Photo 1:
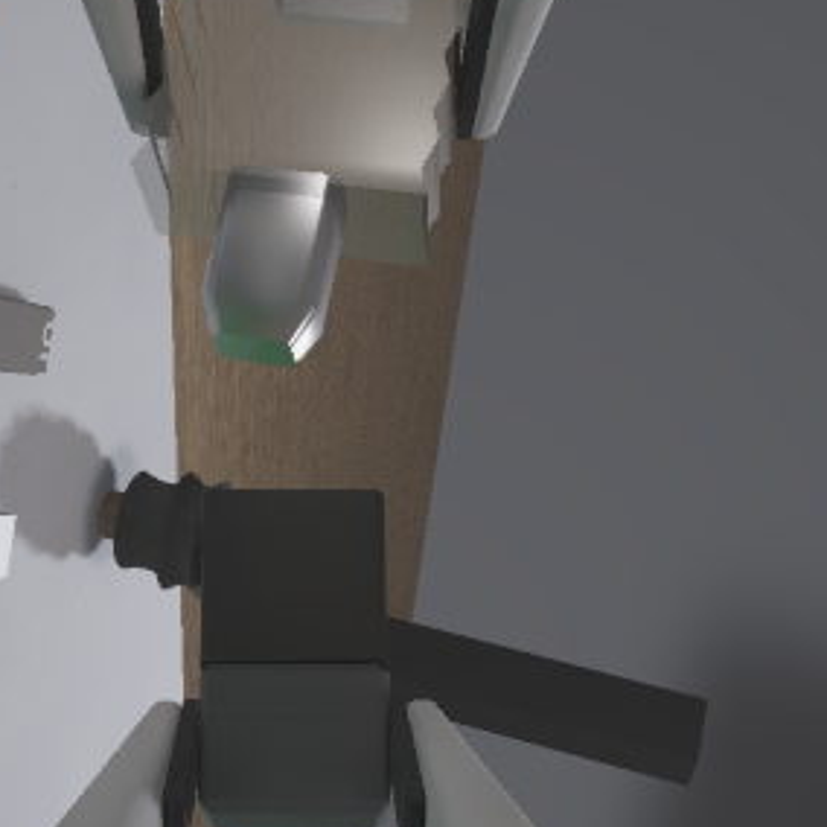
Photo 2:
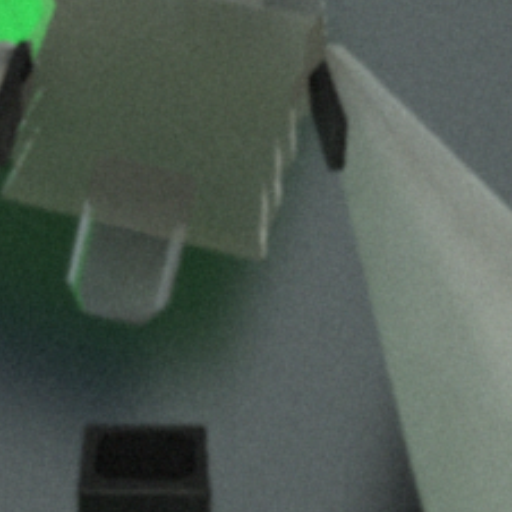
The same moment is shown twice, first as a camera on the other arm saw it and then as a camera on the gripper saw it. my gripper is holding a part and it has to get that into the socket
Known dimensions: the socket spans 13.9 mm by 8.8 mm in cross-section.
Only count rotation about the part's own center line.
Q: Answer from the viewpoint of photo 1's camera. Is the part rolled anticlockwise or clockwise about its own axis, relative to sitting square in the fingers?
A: Anticlockwise
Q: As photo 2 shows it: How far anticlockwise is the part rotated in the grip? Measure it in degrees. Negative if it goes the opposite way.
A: -7
